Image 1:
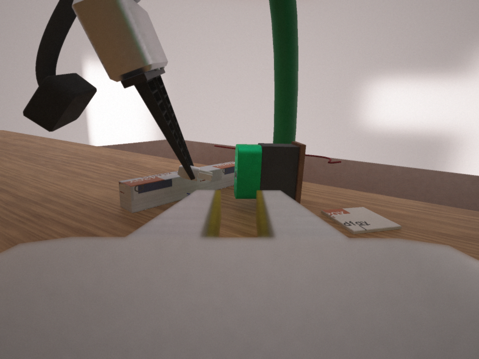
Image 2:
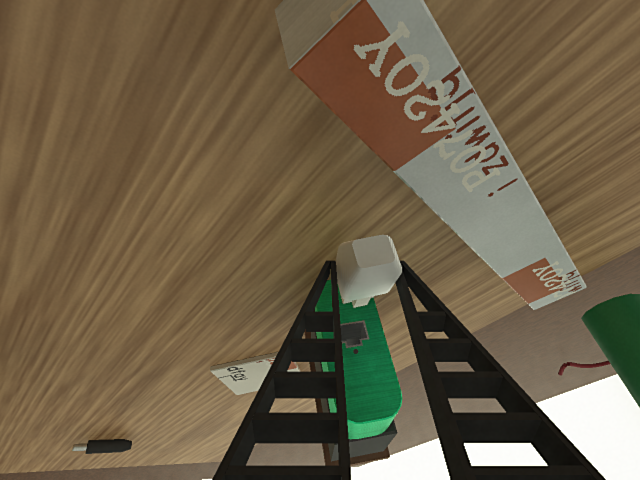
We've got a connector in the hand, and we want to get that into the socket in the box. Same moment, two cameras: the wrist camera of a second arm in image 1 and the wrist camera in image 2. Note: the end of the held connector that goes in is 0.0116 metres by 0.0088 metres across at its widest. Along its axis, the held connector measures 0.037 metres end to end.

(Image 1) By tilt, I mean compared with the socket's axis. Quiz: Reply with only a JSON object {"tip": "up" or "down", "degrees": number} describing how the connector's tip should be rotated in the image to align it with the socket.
{"tip": "up", "degrees": 13}
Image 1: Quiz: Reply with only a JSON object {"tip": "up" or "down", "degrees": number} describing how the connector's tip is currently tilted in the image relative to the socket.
{"tip": "down", "degrees": 13}
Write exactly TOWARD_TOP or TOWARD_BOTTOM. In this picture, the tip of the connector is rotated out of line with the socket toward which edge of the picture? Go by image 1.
TOWARD_BOTTOM
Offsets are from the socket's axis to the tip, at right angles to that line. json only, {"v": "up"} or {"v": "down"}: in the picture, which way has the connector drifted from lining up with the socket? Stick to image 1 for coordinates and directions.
{"v": "down"}
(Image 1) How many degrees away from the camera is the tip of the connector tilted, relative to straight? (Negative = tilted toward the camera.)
4°
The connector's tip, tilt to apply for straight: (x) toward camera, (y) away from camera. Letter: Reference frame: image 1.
x
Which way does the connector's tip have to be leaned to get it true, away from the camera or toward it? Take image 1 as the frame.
Toward
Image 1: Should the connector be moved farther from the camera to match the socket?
No
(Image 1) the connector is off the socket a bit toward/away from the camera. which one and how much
away, 0.9 mm
